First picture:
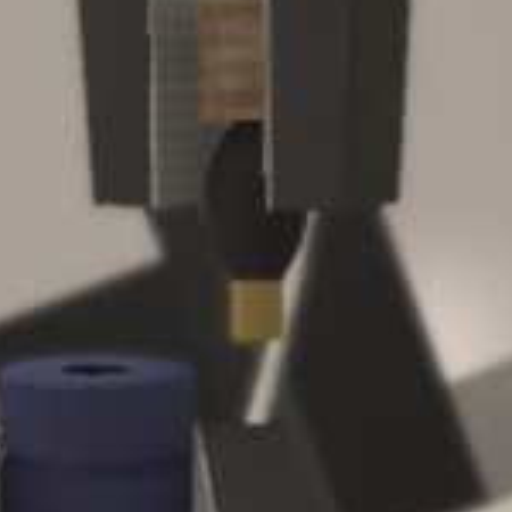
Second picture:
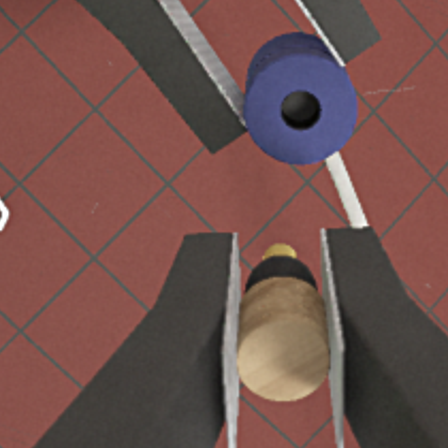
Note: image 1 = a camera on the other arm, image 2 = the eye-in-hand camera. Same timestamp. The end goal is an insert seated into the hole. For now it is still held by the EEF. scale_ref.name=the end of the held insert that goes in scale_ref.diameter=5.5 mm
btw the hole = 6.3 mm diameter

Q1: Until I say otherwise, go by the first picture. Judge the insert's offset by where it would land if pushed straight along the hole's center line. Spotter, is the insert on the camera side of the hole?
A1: No
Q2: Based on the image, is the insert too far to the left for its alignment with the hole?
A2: No
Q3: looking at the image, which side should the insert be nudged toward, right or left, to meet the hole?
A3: left
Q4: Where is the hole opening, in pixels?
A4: (95, 369)
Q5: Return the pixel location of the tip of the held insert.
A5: (257, 338)
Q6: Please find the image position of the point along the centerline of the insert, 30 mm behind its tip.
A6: (255, 56)
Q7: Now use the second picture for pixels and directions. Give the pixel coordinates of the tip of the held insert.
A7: (280, 258)
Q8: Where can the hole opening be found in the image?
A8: (300, 110)
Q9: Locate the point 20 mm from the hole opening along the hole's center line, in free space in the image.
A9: (305, 144)
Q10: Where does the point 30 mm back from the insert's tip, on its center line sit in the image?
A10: (282, 339)
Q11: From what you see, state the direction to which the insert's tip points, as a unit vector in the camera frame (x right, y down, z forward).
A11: [0.04, -0.17, 0.98]
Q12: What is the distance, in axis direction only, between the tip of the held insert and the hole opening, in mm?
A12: 0.2 mm
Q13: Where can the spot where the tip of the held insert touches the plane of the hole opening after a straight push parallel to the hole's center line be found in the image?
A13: (280, 258)
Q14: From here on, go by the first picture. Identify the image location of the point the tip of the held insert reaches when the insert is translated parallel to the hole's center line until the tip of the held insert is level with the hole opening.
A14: (257, 339)
